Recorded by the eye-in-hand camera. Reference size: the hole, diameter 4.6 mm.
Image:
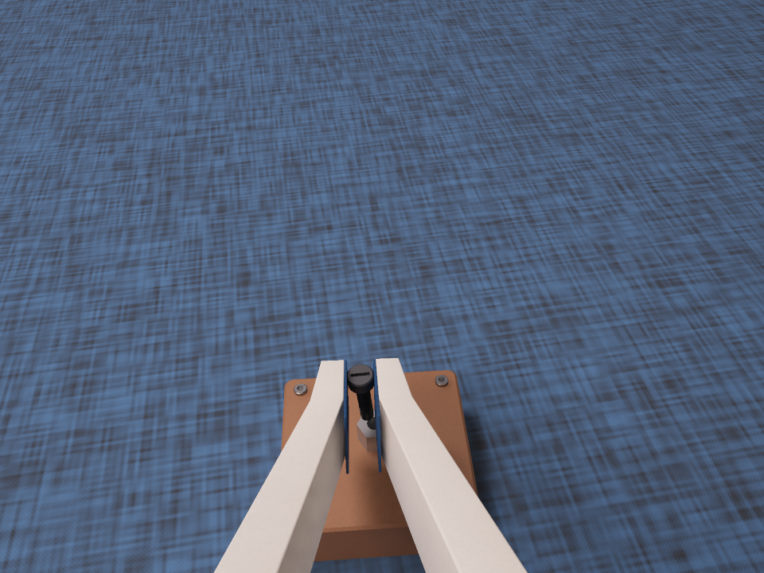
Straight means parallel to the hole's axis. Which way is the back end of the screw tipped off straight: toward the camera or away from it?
The back end is tipped toward the camera.
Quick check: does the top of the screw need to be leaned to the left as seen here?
No.
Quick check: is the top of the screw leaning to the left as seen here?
Yes.
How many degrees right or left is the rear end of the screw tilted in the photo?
4° left.
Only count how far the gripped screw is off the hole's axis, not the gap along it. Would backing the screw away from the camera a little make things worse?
No
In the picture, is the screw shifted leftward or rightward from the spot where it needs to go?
It's shifted leftward.
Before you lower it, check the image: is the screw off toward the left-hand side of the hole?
Yes
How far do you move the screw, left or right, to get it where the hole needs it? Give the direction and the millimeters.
2.0 mm right
